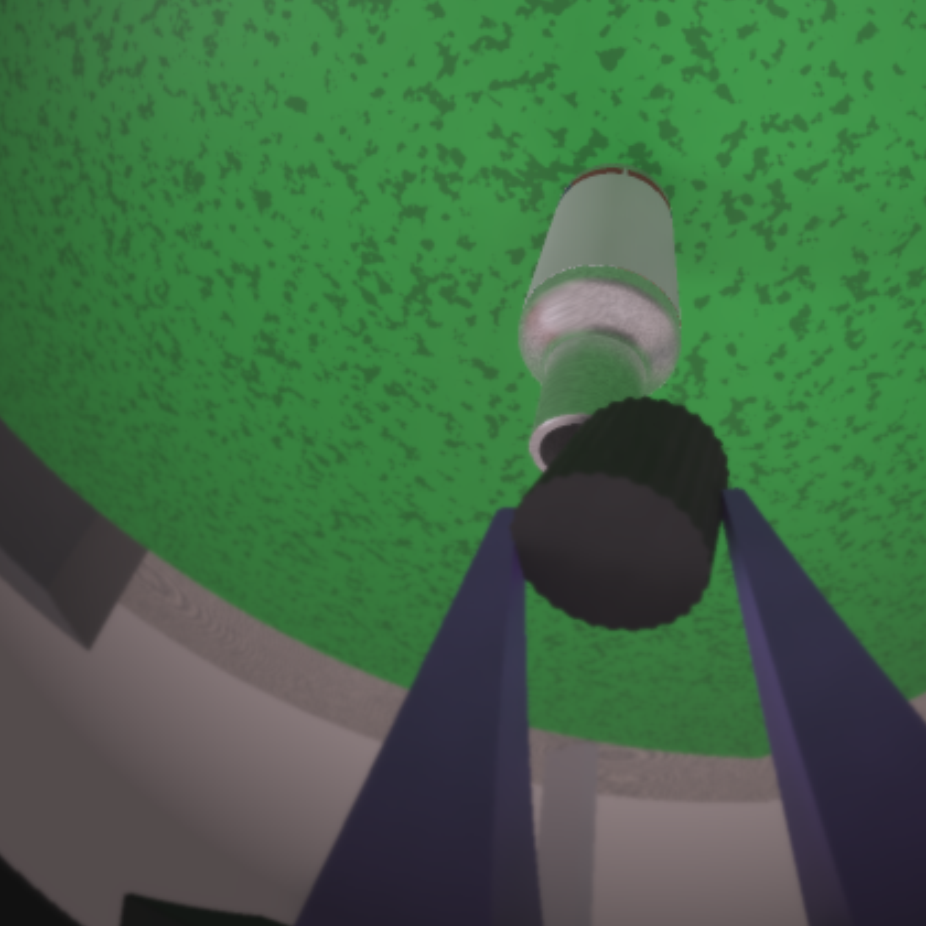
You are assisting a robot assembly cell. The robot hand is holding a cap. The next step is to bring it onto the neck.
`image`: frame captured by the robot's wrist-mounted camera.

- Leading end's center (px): (648, 468)
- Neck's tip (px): (586, 455)
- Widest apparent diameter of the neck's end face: 116 px
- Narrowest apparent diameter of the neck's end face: 74 px
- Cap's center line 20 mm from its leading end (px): (613, 545)
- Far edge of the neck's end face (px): (586, 490)
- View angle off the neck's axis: 48.9 degrees
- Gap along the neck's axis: 4.9 mm
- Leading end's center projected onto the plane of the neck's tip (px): (648, 444)
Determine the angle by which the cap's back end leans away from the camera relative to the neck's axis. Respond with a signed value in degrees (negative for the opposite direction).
-20.4
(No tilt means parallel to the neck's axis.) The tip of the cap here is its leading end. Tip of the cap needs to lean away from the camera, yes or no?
No
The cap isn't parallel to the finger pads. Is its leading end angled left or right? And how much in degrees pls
Right, 16.2 degrees
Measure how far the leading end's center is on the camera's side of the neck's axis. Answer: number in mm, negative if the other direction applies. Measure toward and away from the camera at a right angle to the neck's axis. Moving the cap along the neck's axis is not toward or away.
3.5
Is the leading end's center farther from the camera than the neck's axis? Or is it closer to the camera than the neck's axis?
Closer
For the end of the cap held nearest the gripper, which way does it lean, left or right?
left
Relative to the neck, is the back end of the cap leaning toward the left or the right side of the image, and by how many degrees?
Toward the left side, 13.3 degrees
